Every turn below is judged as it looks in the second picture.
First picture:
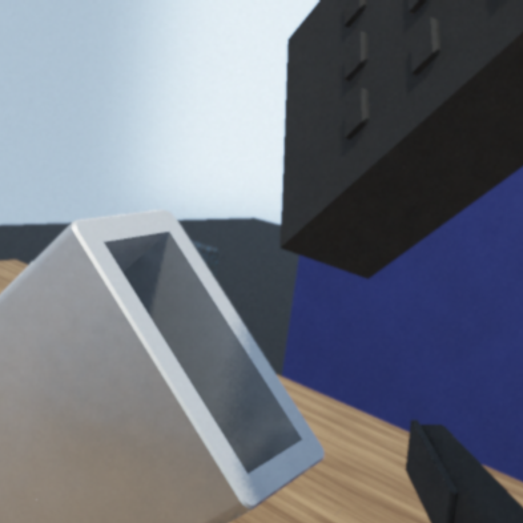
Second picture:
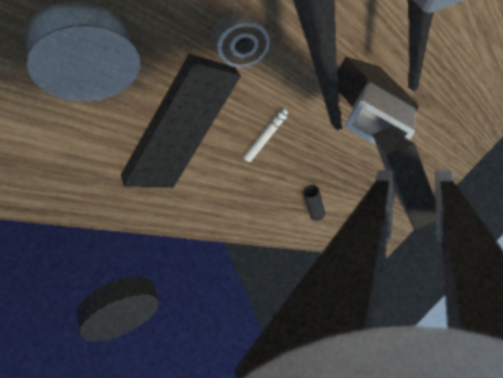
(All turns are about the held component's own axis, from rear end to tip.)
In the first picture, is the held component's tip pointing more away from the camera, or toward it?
Away
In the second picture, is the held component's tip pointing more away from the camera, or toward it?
Away
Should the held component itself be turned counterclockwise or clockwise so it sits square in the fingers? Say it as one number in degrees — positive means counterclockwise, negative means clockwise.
-21
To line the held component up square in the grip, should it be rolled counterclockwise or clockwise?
Clockwise
